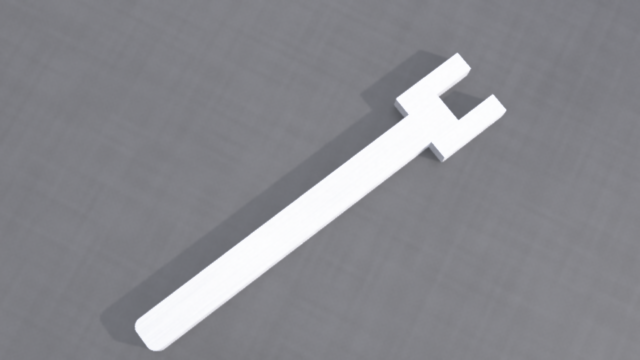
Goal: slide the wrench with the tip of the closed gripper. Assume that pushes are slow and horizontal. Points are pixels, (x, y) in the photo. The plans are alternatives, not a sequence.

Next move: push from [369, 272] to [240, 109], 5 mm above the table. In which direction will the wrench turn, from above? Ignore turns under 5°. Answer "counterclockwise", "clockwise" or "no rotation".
clockwise

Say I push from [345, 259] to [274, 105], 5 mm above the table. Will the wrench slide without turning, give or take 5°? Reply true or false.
false

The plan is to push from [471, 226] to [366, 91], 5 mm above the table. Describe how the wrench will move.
It slides, and turns counterclockwise by about 25° (seen from above).
